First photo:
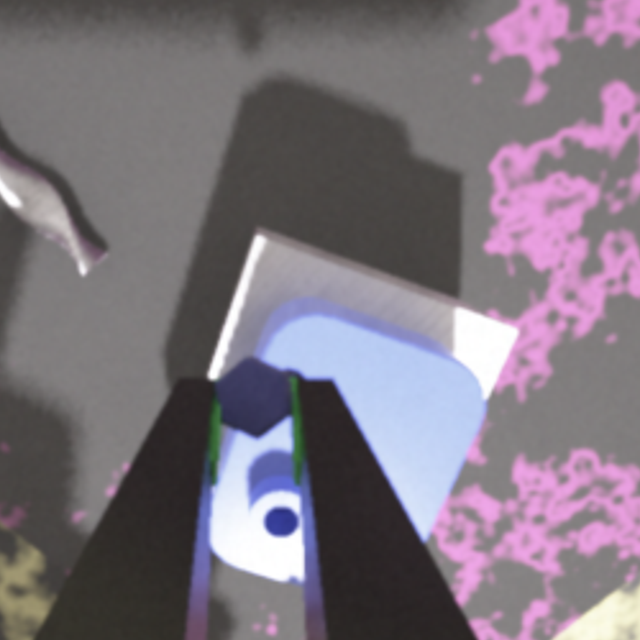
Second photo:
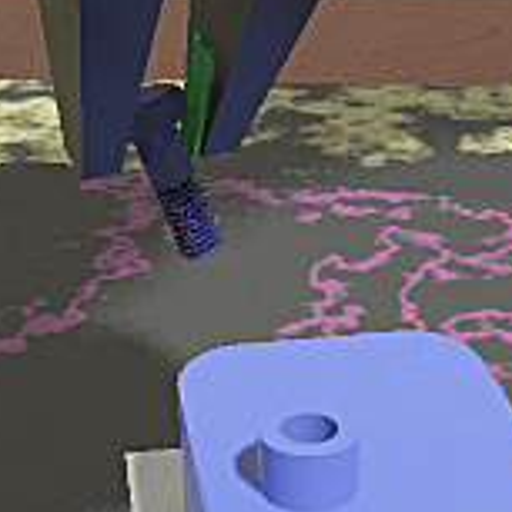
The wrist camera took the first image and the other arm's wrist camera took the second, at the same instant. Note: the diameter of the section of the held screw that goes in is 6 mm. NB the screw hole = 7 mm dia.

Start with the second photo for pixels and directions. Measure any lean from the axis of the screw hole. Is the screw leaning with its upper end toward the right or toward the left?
Its upper end is leaning toward the left.
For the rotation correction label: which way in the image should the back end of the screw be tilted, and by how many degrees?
Right, 19°
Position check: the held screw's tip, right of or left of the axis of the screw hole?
left
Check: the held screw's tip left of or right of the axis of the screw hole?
left
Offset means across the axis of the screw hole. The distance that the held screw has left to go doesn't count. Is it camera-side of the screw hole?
No.
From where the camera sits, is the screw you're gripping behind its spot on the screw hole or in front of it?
Behind
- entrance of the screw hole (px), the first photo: (281, 522)
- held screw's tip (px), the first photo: (290, 386)
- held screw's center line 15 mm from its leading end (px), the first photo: (264, 394)
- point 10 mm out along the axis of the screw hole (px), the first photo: (283, 547)
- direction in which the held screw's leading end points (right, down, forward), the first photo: [0.28, -0.14, 0.95]
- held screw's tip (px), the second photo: (203, 249)
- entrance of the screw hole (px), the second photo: (309, 428)
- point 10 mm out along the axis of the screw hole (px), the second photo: (309, 353)
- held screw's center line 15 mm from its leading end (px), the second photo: (159, 146)
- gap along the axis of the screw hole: 11.8 mm
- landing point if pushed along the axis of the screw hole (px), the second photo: (206, 329)
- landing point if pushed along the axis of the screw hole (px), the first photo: (287, 369)
